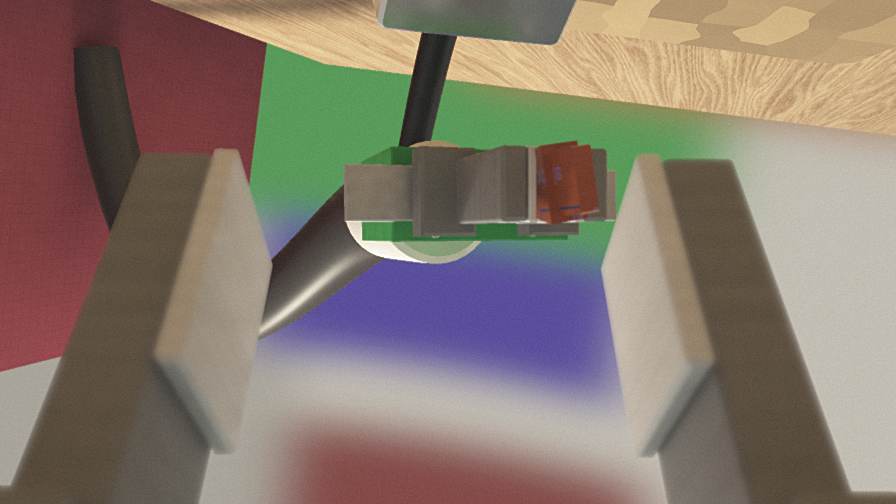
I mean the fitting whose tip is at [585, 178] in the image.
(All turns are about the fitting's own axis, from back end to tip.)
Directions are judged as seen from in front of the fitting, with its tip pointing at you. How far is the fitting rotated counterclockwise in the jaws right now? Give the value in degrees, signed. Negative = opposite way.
9

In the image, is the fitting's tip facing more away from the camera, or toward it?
toward
